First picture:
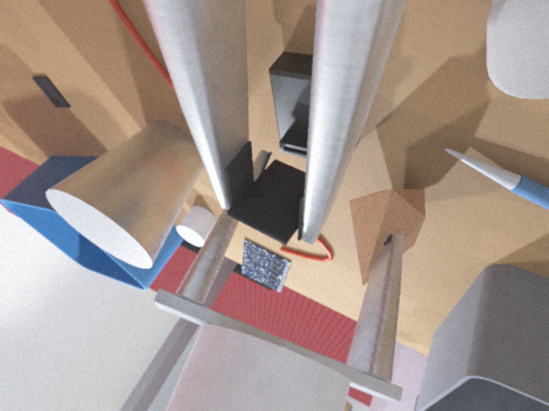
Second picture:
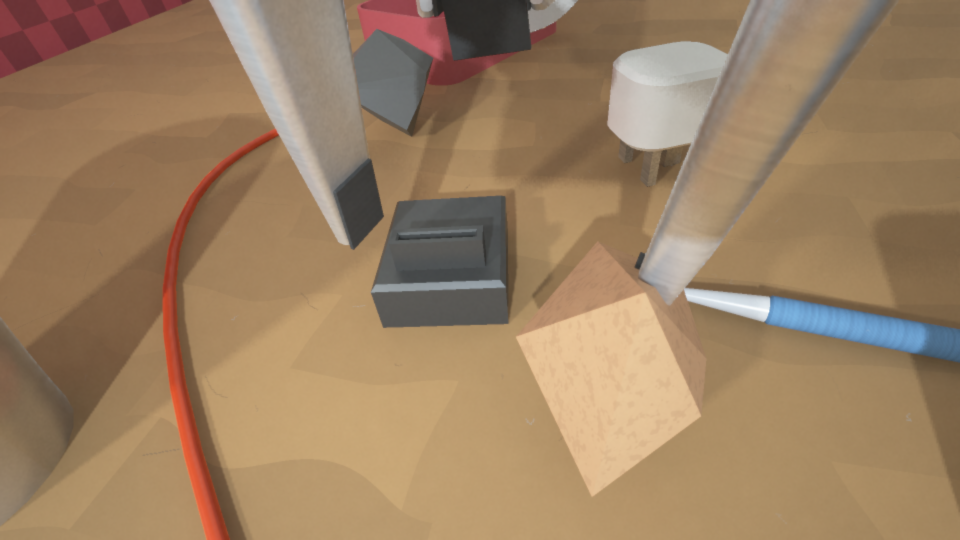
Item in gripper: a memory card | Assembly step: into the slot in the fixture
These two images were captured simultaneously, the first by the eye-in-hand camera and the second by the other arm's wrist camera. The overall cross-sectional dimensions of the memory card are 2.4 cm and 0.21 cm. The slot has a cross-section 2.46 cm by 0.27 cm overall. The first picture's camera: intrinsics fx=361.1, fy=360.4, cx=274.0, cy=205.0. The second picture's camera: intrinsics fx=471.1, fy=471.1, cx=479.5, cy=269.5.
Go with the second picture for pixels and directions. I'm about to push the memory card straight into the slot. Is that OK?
Not yet. Swing the memory card's rear end 4° to the right and 5° nearer to the camera, pivoting on its leading end. Turn it 7° anticlockwise, as seen from its rear end. Move the memory card 24.0 mm to the left and 30.7 mm nearer to the camera. Then slide it straight in.
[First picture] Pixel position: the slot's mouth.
(303, 153)
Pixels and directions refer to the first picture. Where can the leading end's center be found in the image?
(301, 171)
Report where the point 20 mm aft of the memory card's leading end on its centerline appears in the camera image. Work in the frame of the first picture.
(274, 205)
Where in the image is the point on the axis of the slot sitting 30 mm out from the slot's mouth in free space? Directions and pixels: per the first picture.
(279, 192)
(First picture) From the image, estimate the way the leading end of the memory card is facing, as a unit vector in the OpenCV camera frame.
[0.53, -0.65, 0.54]
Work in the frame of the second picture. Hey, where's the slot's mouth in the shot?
(436, 234)
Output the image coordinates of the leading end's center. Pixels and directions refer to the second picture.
(491, 54)
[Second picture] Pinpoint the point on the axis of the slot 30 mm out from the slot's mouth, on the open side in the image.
(419, 148)
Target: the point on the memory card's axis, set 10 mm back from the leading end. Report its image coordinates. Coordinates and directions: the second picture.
(486, 18)
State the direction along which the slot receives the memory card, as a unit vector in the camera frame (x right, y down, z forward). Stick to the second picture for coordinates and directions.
[0.09, 0.73, 0.67]
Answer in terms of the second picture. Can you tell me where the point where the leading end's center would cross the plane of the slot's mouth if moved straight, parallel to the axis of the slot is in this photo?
(500, 174)
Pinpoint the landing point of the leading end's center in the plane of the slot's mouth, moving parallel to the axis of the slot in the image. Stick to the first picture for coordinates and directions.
(339, 108)
